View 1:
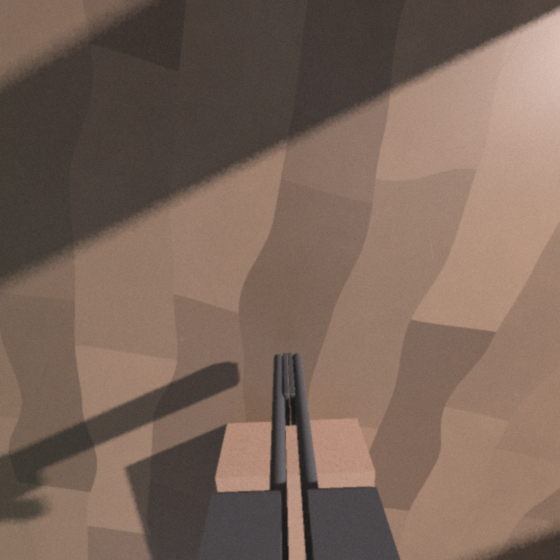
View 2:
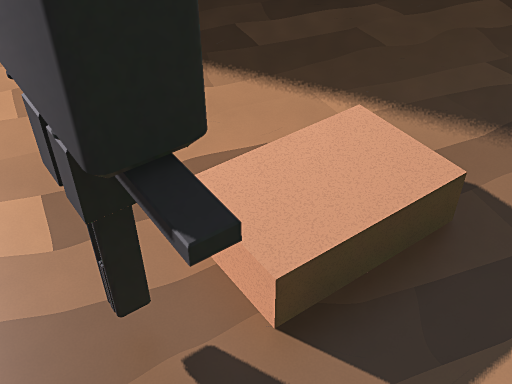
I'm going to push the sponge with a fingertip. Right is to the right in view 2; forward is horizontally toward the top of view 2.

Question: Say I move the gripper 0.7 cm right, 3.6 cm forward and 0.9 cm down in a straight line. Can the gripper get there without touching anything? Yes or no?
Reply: Yes
